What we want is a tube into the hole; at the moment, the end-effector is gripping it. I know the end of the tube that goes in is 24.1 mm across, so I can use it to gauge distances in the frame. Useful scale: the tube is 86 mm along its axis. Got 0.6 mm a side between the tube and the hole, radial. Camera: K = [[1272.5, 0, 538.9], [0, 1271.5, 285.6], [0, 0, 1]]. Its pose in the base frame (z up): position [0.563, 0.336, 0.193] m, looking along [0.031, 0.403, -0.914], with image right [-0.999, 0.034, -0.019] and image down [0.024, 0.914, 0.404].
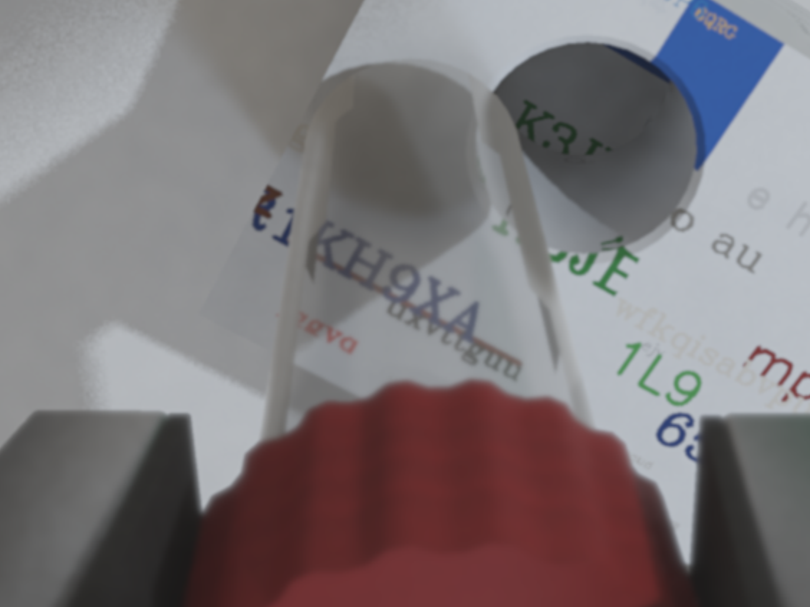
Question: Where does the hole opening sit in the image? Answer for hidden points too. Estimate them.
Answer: (585, 154)
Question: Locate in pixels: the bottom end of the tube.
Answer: (413, 160)
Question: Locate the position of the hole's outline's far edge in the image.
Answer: (567, 255)
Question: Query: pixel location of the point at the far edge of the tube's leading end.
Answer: (402, 247)
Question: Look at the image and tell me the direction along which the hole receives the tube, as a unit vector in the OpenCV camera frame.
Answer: [0.02, -0.40, 0.91]
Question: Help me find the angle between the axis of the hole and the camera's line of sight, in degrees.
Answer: 18°
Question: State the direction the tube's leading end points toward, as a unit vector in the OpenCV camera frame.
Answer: [-0.11, -0.46, 0.88]
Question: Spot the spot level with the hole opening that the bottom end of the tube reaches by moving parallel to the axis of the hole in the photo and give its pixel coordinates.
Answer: (415, 152)
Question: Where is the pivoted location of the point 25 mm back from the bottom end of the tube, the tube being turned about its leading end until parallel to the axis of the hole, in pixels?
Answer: (383, 244)
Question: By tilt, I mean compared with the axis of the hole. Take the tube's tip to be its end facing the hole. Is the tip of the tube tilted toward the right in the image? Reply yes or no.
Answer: no
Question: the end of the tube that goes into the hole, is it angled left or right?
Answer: left
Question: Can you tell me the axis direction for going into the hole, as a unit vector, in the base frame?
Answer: [0.00, 0.00, -1.00]
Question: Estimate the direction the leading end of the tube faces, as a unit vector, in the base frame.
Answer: [0.13, -0.06, -0.99]
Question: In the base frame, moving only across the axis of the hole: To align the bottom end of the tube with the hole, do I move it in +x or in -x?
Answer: -x
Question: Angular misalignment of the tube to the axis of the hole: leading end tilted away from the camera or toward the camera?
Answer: Toward
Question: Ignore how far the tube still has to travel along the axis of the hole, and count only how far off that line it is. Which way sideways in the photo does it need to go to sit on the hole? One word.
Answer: right
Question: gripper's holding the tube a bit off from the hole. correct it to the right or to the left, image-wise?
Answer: to the right
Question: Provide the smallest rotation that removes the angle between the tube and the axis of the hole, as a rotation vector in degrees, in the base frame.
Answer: [4, 7, 0]
